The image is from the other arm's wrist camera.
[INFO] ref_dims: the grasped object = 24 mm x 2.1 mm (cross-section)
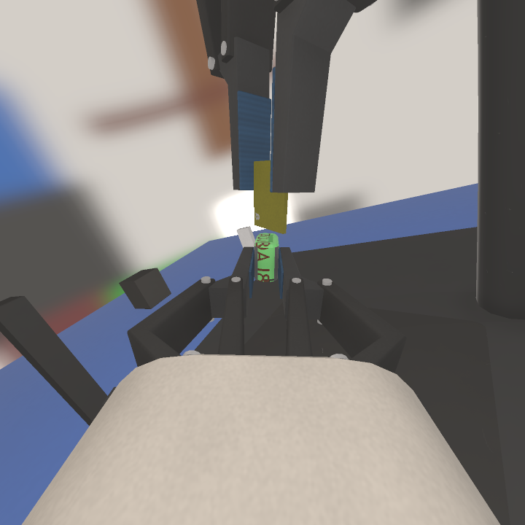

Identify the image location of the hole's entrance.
[270, 237]

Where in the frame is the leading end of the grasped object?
[268, 229]

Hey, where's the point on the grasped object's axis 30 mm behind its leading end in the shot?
[270, 165]

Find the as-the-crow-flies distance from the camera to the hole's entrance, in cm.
16.3 cm

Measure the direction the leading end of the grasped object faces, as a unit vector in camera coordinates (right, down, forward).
[-0.01, 0.93, 0.37]

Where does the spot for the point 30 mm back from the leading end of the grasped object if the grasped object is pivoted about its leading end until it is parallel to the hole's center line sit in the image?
[270, 165]

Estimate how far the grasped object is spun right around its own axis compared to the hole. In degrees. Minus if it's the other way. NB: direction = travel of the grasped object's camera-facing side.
39

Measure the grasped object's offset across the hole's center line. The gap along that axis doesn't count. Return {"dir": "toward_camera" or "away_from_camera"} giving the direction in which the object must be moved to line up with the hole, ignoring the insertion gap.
{"dir": "away_from_camera"}

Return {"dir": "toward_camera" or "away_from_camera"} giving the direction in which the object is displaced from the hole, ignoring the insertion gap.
{"dir": "toward_camera"}

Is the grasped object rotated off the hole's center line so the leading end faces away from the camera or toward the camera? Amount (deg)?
Away, 1°
